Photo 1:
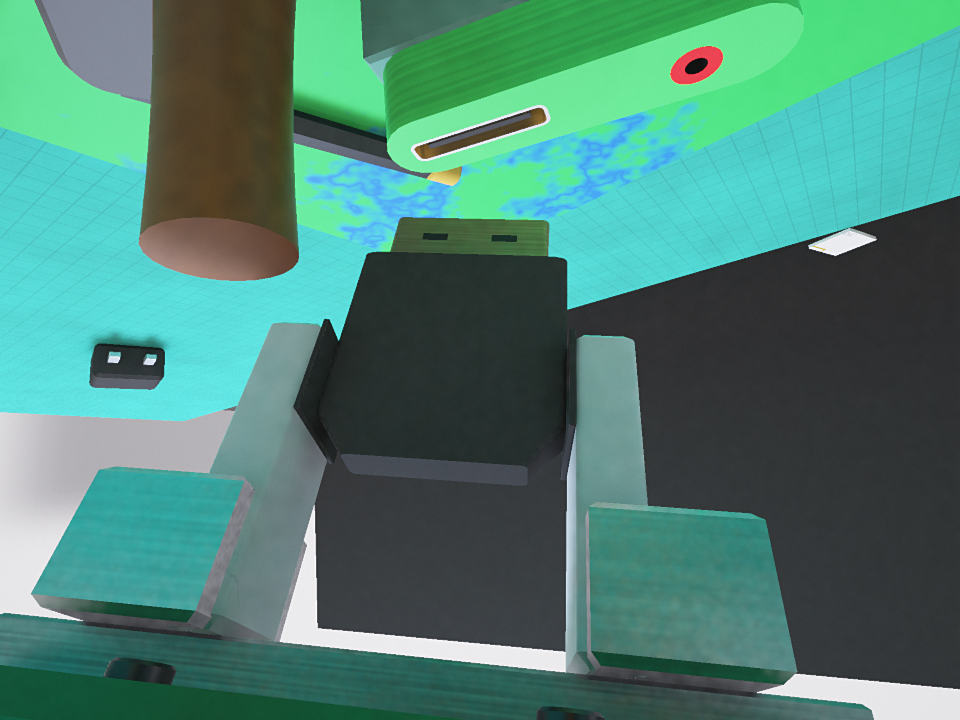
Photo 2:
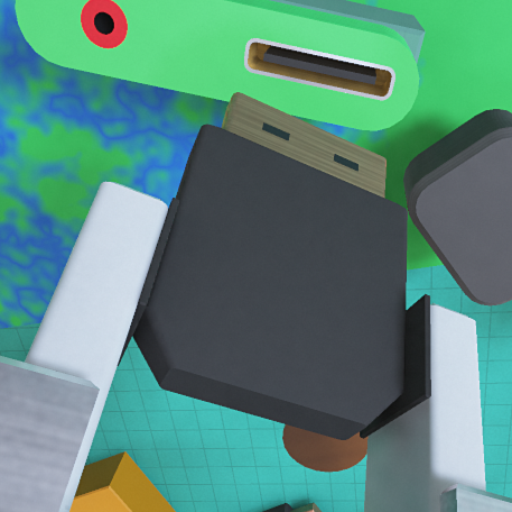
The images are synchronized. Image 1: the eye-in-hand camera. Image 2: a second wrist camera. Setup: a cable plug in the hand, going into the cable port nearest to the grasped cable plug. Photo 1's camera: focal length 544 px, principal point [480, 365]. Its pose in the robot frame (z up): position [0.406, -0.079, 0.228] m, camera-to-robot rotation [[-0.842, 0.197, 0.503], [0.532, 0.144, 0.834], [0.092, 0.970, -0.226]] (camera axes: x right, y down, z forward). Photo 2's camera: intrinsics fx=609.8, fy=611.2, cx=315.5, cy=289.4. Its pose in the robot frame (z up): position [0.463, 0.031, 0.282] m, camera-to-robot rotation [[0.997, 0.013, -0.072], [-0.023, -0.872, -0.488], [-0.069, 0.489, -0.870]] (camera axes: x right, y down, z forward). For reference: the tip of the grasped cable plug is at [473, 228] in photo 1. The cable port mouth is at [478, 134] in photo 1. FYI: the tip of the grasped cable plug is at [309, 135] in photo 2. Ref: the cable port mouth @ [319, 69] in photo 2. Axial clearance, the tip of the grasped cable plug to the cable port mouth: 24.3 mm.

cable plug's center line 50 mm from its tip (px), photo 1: [434, 468]
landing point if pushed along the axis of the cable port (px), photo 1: [462, 117]
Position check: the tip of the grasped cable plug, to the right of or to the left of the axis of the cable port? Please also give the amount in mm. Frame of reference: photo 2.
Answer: left, 0.2 mm
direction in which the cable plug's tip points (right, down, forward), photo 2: [0.10, -0.81, 0.58]
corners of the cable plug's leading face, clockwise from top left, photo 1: [398, 216], [549, 219], [548, 240], [402, 236]
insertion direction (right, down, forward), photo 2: [0.07, -0.49, 0.87]
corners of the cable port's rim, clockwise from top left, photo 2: [250, 40], [393, 71], [386, 97], [246, 67]
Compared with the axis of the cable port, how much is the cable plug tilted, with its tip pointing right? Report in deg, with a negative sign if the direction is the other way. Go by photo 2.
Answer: 2
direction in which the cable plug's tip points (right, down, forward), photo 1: [0.10, -0.81, 0.58]
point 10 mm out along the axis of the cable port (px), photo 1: [483, 176]
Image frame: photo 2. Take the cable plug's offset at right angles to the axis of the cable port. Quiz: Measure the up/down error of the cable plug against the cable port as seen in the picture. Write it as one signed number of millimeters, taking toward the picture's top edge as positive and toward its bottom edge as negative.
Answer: -6.6 mm
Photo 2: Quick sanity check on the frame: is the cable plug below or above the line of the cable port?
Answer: Below
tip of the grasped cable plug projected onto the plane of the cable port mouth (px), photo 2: [318, 103]
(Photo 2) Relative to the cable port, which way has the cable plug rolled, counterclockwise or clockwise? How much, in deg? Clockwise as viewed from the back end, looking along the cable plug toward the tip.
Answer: clockwise, 17°
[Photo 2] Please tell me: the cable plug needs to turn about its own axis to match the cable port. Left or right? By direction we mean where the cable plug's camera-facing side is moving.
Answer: left
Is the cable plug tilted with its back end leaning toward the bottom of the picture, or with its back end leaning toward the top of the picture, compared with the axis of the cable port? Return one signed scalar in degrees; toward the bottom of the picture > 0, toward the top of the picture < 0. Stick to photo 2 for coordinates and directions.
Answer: 25
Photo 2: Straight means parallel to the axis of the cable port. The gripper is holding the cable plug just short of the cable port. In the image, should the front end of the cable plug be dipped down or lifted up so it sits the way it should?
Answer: down
